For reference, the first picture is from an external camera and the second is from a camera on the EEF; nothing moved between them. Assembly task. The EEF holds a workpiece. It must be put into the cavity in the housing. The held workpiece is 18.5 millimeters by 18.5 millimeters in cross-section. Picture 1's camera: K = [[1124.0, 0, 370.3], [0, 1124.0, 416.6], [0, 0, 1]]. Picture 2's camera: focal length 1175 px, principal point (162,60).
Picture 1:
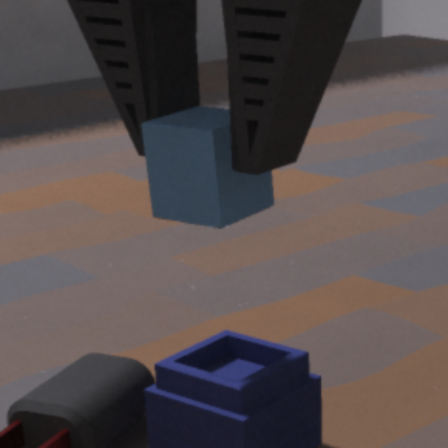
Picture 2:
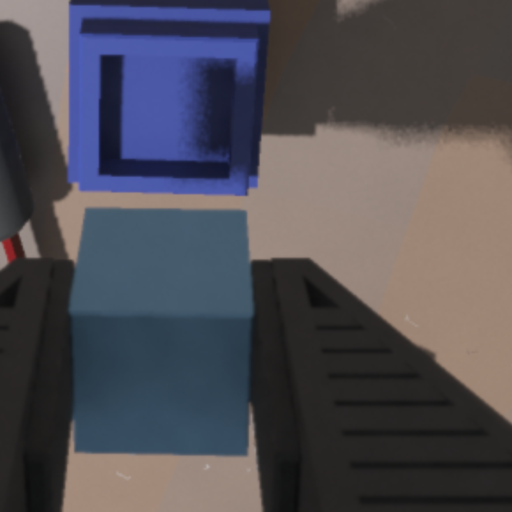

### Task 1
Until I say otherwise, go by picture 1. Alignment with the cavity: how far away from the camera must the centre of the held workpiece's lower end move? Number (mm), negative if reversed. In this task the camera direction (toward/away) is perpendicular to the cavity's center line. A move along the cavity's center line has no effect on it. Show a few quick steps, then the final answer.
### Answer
Picture 1: leading end at (214,212), cavity at (232,356)
Picture 2: leading end at (165,274), cavity at (166,118)
Let g be the gap along the axis, d the offset away from picture 1's camera, and s the offset to the right in picture 1
s ≈ -2.4 mm
In picture 1 it looks 31.3 mm out along the axis: 0.92 g + 0.39 d = 31.3
In picture 2 it looks 18.4 mm out along the axis: 0.44 g - 0.7 d - 0.56 s = 18.4
Solving: g = 35.0 mm, d = -2.4 mm
=> 2.4
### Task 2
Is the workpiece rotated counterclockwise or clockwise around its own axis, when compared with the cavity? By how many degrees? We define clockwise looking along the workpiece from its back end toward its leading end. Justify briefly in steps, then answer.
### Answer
Across its leading end, its midline runs from (181,206) to (248,217)
Matched to the cavity, that would run from (181,206) to (247,217)
So it's rolled about 2° counterclockwise
=> 2 deg counterclockwise
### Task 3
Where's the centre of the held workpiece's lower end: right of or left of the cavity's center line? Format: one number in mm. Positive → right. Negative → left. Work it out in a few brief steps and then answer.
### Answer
Leading end at (214,212), cavity at (232,356)
Gap along the axis ≈ 35.1 mm
Pushed straight in, it lands at (222,361)
Its miss has a component of 10.3 px left
Scale that way ≈ 4.38 px/mm
Offset = 10.3 / 4.38 = 2.4 mm
=> -2.4
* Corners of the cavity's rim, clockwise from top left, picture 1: (172,361), (227,335), (291,352), (238,380)
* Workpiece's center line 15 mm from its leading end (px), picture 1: (207,142)
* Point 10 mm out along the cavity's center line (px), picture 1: (230,316)
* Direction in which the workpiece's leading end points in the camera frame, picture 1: [0.03, 0.89, 0.45]
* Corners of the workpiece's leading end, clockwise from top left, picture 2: (85,205), (246,208), (241,338), (89,336)
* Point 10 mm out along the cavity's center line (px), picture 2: (166,150)
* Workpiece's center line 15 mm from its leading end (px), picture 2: (162,355)
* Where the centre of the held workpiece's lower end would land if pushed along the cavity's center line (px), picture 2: (165,140)
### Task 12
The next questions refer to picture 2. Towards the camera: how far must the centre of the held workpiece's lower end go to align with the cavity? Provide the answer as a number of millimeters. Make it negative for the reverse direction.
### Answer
3.5
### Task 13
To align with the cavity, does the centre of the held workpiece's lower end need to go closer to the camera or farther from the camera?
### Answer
Closer
